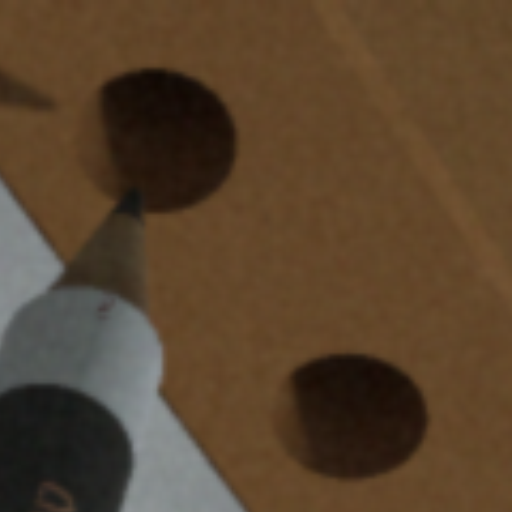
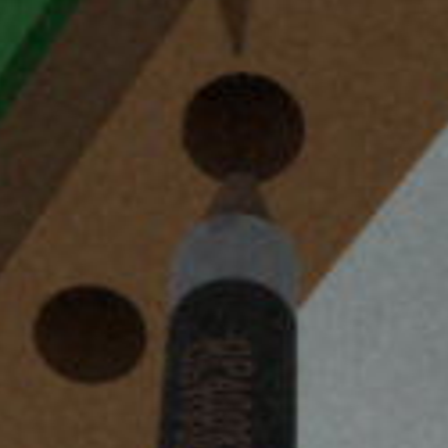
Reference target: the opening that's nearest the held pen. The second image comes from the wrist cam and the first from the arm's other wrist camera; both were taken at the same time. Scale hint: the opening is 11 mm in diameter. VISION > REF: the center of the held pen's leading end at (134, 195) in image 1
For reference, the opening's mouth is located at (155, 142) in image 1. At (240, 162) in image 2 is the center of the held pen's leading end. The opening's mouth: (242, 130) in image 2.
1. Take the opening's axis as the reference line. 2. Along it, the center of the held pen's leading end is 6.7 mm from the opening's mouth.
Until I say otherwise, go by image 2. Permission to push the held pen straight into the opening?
Yes. It's lined up and straight, so slide it straight in.
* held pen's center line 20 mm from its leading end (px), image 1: (76, 371)
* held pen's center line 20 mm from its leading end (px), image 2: (235, 279)
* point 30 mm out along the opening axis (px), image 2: (233, 302)
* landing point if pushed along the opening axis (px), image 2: (242, 127)
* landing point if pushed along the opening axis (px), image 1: (152, 140)
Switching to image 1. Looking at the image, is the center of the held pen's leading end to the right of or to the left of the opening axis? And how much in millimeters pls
0 mm
